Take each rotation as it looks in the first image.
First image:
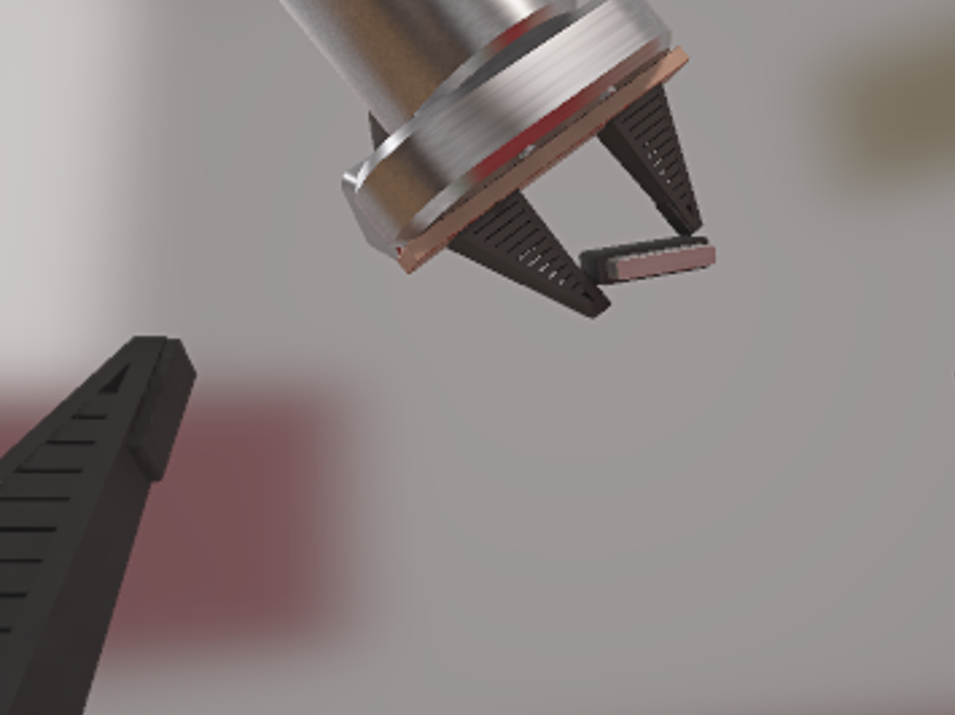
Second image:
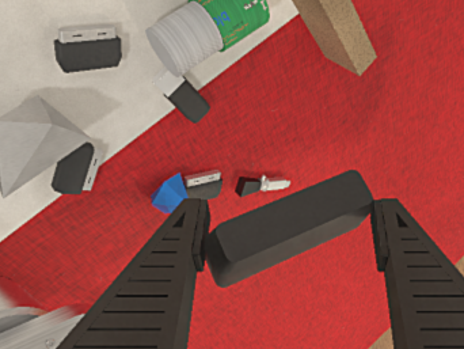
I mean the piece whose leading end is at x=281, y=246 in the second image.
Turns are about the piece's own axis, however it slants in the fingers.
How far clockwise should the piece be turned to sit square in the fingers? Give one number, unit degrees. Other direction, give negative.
-26
